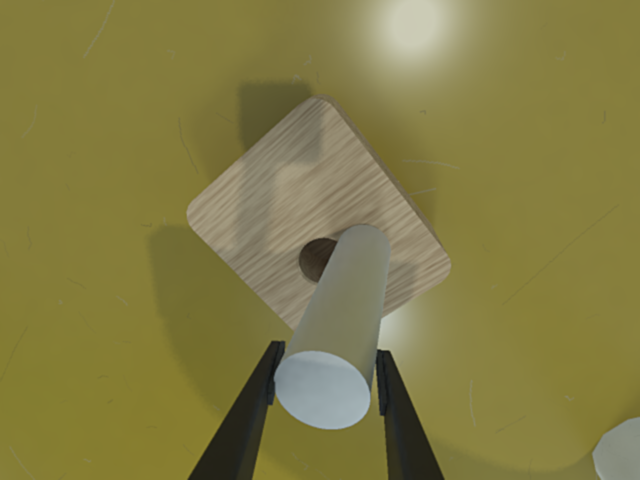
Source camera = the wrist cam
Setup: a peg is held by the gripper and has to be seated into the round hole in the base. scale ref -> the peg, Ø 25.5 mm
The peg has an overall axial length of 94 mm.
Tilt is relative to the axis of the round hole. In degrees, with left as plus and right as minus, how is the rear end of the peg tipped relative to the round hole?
+9°
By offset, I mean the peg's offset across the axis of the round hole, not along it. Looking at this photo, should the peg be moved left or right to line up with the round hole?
It should be moved left.
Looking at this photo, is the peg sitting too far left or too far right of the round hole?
It's sitting too far right.
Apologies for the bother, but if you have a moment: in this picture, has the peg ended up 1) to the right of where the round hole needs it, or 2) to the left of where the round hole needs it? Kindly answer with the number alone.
1
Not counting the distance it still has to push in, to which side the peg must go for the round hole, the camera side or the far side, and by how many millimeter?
To the far side, 9.1 mm.
